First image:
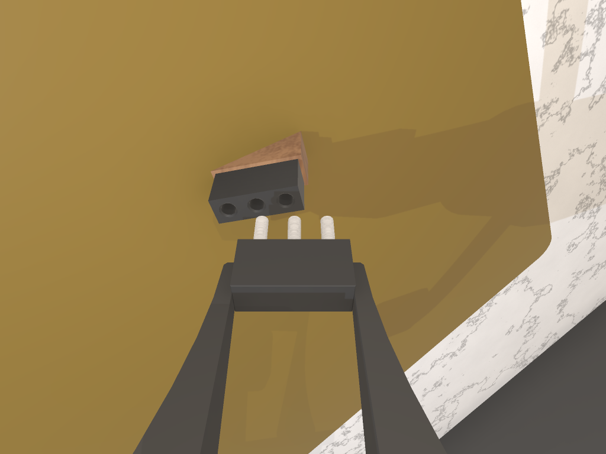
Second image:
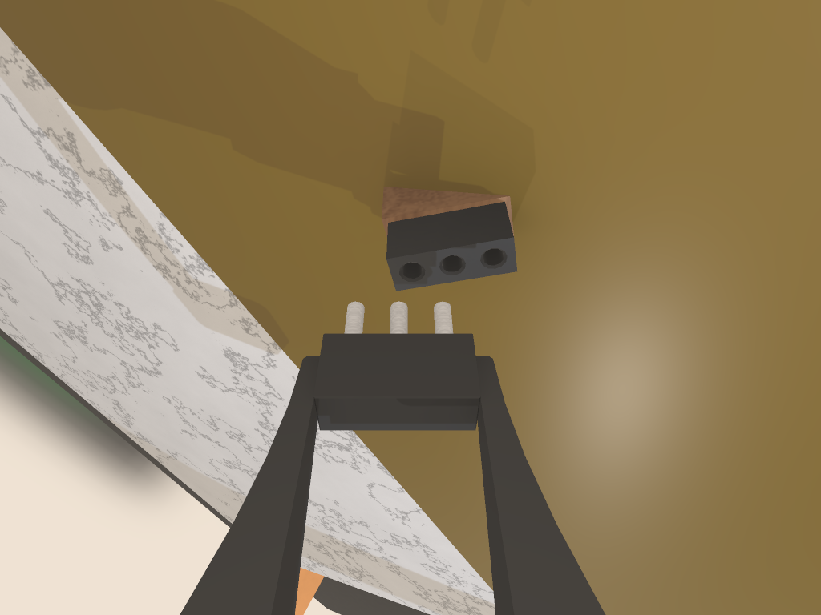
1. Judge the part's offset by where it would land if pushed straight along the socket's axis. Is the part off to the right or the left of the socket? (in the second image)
It's off to the left.
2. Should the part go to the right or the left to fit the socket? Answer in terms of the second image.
It should go to the right.
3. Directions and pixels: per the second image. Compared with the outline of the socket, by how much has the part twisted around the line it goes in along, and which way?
Clockwise, 12°.
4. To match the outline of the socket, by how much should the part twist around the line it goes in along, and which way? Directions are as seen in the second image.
Anticlockwise, 12°.
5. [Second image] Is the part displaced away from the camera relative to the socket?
Yes
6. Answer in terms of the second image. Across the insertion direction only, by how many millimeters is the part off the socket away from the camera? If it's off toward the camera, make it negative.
+3.3 mm
